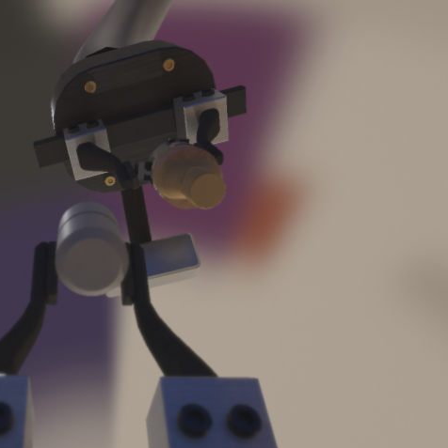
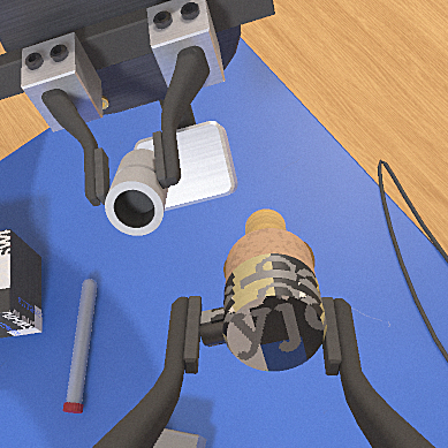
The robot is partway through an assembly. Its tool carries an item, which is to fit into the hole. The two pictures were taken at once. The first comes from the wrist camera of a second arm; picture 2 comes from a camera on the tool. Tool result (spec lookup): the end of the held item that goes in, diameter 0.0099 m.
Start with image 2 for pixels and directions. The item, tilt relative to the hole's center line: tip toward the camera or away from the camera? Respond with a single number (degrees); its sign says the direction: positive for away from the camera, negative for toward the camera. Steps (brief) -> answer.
If it were straight, the item would be seen about 27° from end-on
It's seen about 27° from end-on
Its rear end leans 27 - 27 = 0°
So: 0

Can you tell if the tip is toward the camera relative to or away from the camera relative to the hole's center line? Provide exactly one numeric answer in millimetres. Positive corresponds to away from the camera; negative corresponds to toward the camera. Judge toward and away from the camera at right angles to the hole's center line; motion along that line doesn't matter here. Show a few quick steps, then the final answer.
Tip at (265, 226), hole at (134, 209)
Gap along the axis ≈ 10.8 mm
Pushed straight in, it lands at (262, 207)
Its miss has a component of 15.0 px toward the camera
Scale that way ≈ 3.59 px/mm
Offset = 15.0 / 3.59 = 4.2 mm
So: -4.2

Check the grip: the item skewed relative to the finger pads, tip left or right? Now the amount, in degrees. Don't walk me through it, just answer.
Left, 1°

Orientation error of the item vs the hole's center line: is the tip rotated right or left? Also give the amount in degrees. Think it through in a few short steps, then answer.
Tip at (265, 226)
30 mm back along its center line: (271, 295)
If it were straight, that would be at (273, 294)
The difference has a component of 2.1 px left
At about 4.89 px/mm, that's 2.1 / 4.89 = 0.4 mm
Its rear end leans asin(0.4 / 30) = 1° that way, so its tip points right
So: Right, 1°
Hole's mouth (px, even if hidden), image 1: (88, 231)
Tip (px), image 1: (207, 191)
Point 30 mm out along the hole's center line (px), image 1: (85, 205)
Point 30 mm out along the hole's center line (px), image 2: (116, 268)
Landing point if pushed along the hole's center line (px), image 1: (219, 199)
